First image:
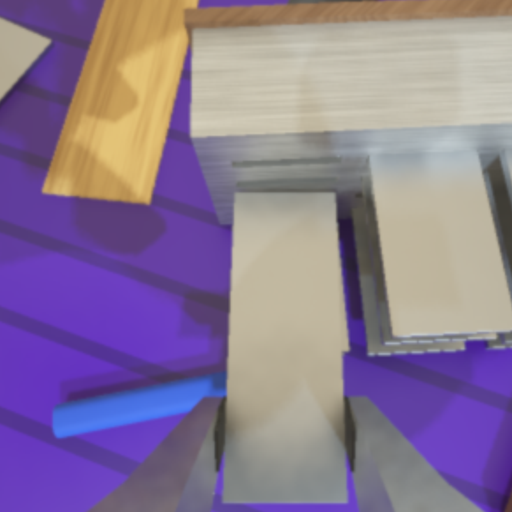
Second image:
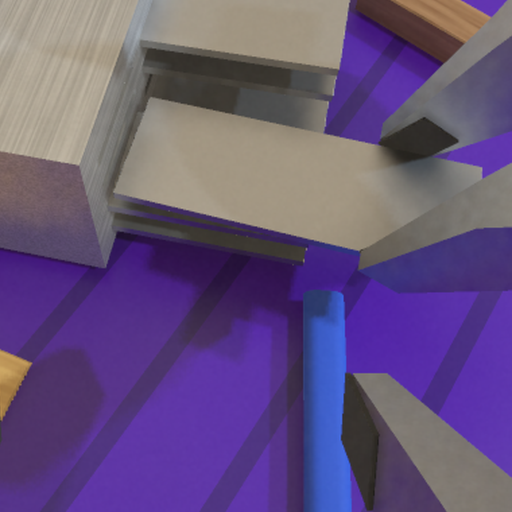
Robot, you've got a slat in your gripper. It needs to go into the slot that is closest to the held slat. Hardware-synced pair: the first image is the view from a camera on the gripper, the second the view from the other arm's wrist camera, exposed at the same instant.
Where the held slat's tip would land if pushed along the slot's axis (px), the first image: [284, 185]
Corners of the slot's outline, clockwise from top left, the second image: [135, 86], [136, 93], [103, 191], [102, 184]
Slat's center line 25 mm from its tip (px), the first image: [285, 262]
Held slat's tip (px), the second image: [132, 145]
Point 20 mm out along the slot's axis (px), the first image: [290, 235]
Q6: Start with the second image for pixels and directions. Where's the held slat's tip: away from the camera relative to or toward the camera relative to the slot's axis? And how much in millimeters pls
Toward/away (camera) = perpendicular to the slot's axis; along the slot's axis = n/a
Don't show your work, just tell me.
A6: 1.0 mm away
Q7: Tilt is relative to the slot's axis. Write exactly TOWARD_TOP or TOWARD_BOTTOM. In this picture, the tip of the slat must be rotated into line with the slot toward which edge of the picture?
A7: TOWARD_BOTTOM
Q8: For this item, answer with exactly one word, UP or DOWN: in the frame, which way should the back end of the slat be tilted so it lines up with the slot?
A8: UP
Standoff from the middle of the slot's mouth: 3.7 mm
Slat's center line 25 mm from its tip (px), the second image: [217, 164]
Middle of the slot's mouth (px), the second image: [120, 136]
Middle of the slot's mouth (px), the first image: [287, 182]
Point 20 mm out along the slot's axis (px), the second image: [188, 148]
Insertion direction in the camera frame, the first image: [-0.05, -0.95, 0.30]
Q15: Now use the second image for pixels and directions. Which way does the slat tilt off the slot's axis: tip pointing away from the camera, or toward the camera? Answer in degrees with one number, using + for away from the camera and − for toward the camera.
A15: +1
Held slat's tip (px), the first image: [285, 194]
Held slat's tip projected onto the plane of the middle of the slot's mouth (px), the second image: [119, 143]
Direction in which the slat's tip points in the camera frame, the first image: [0.00, -0.96, 0.29]
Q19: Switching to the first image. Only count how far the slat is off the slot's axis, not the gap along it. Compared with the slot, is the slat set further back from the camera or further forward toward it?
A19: Further back
